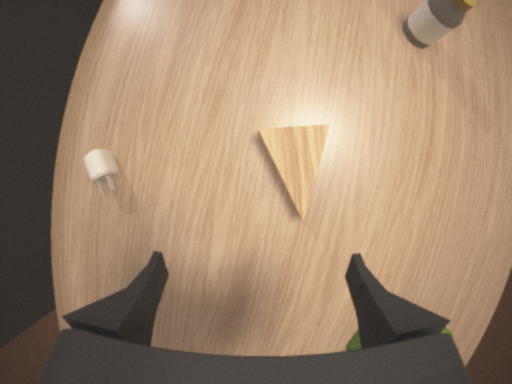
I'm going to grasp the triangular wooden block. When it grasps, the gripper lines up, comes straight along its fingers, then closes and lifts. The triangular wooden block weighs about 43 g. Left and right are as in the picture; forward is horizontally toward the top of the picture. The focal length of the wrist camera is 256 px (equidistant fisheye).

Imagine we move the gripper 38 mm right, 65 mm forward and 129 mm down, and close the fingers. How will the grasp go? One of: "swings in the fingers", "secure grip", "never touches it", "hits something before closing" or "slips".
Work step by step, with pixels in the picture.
Open fingertips: [249, 149] and [341, 152]
Their height above the table: 13 mm
Way in: clear.
The fingers overlap it by 14 mm from their tips.
Width at the pads: 56 mm
Once gripped, the pads press on it about 20° from head-on.
Weight: about 43 g
Center of mass: [296, 158]
The pads can hold that.
Answer: secure grip
